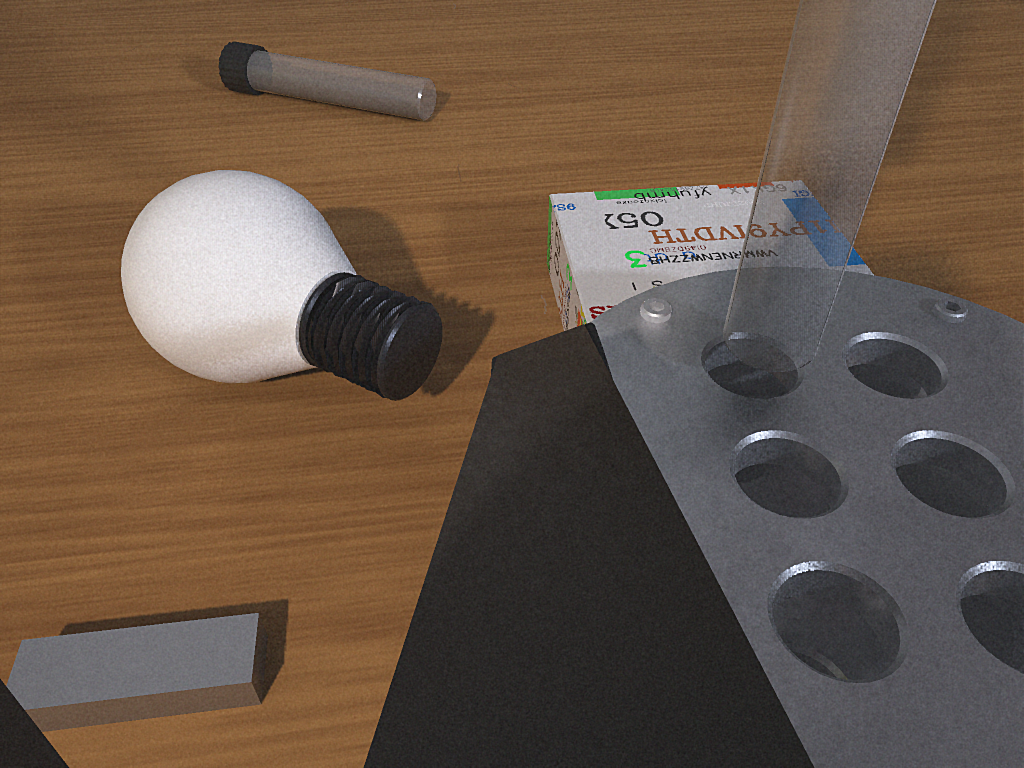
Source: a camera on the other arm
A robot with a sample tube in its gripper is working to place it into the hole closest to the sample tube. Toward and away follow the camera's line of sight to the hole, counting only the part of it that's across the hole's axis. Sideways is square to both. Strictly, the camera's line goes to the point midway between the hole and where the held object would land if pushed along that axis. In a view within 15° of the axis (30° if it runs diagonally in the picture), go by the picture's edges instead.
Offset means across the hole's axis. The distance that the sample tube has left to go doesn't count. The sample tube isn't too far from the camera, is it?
No, it isn't.
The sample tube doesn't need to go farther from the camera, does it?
Yes, it does.
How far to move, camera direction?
1.7 mm away from the camera.
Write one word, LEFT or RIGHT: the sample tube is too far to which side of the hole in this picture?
RIGHT
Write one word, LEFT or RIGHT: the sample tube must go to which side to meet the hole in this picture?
LEFT
